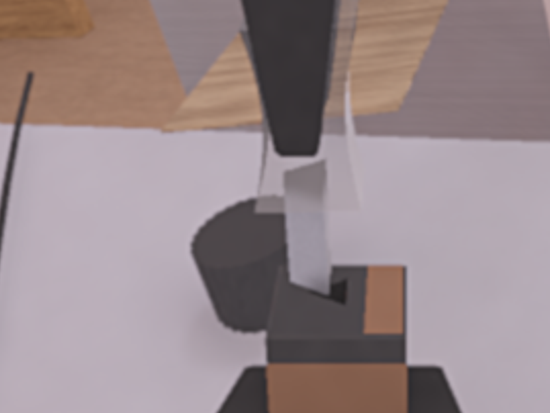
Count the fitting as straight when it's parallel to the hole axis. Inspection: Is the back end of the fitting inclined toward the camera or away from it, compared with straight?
The back end is inclined 3° toward the camera.
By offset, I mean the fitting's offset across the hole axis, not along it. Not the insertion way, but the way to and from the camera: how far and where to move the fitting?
7.1 mm farther from the camera
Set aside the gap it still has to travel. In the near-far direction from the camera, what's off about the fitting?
It's too near the camera.
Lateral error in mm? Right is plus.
-2.5 mm
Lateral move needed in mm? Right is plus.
2.5 mm
